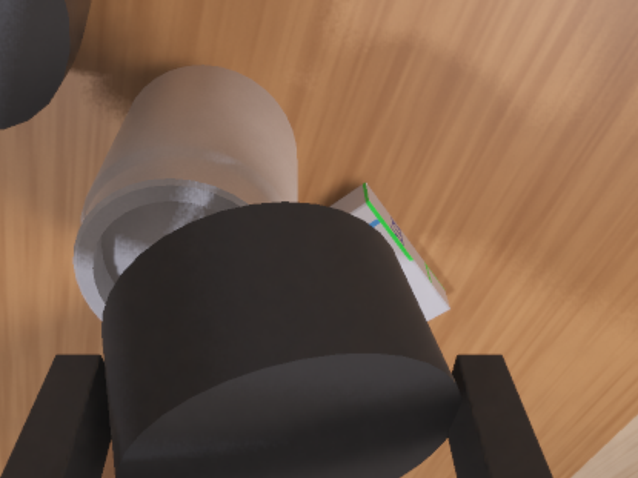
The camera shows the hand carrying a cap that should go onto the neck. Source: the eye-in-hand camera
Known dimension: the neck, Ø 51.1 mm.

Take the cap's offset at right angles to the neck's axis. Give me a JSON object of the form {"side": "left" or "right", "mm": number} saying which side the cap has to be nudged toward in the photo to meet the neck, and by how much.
{"side": "left", "mm": 16.0}

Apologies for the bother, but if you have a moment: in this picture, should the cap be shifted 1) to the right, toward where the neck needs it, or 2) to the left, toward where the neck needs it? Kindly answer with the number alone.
2

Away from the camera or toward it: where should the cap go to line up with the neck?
Away from it

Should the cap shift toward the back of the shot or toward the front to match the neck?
Toward the back

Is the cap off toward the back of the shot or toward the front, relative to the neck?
Toward the front

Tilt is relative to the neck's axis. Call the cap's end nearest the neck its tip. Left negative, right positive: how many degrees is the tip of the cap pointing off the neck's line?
-16°

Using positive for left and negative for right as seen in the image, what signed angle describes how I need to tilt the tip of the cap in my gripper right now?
-16°

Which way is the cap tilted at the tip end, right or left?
Left

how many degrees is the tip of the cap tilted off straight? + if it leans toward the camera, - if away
+9°

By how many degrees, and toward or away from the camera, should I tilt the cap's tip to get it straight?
9 degrees, away from the camera.
